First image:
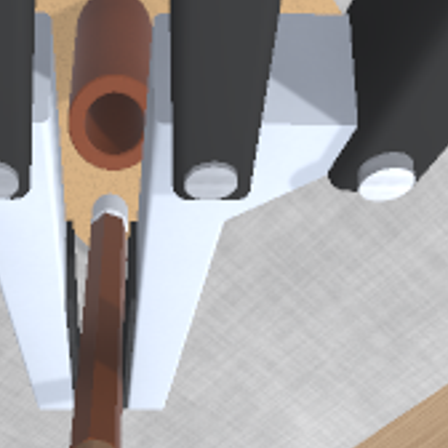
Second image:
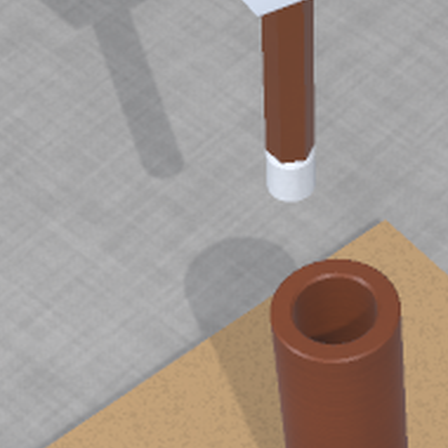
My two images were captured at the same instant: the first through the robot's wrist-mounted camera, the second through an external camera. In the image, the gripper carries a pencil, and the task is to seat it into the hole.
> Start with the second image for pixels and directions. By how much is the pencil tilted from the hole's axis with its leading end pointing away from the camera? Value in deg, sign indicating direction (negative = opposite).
-1

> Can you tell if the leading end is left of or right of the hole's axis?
left

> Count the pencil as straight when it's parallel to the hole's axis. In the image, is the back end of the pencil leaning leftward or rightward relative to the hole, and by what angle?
Rightward, 3°

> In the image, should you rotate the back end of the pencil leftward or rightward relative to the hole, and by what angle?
Leftward, 3°

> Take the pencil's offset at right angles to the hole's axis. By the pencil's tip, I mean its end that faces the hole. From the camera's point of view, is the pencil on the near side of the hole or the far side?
The far side.

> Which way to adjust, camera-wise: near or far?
Near.

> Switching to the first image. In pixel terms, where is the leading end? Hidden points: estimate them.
(110, 209)

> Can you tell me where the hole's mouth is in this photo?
(114, 125)

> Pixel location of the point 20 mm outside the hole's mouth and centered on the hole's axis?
(114, 165)

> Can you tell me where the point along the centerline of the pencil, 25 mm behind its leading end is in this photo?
(106, 269)

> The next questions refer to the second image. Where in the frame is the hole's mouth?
(335, 308)

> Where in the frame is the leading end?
(291, 187)

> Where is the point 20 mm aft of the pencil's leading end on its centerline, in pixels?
(289, 95)

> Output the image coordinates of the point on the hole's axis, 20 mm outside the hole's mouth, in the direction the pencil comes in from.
(328, 228)

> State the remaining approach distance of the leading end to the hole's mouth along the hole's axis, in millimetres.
29 mm

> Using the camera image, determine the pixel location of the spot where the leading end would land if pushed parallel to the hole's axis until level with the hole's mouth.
(302, 304)

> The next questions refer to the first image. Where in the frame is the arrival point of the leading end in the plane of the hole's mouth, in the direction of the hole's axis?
(110, 148)

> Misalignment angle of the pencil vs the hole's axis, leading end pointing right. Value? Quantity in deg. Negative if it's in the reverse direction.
+1

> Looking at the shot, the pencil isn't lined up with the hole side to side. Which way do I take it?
Right

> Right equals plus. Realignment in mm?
1 mm

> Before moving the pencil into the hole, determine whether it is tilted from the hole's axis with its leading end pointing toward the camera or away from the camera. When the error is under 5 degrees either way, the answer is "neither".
neither
